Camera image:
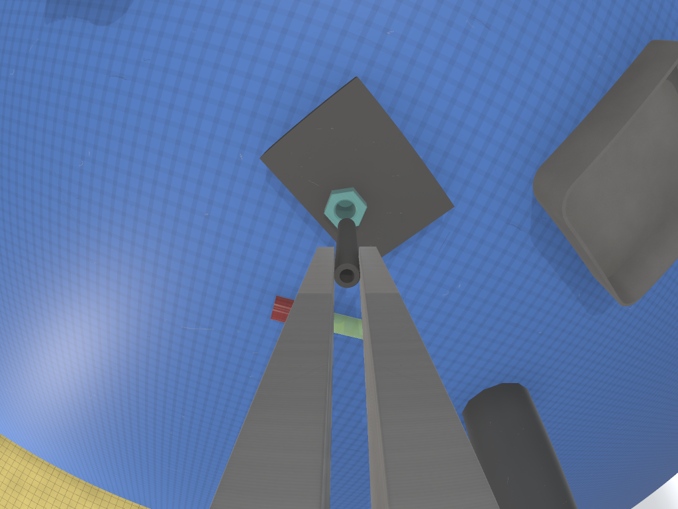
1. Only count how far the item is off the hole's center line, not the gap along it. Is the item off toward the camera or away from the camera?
away from the camera
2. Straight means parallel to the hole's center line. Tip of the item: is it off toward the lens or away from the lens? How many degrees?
Away from the lens, 9°
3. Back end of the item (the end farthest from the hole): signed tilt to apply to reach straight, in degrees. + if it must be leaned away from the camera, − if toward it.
9°
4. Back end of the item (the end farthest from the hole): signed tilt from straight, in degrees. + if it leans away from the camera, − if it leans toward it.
-9°
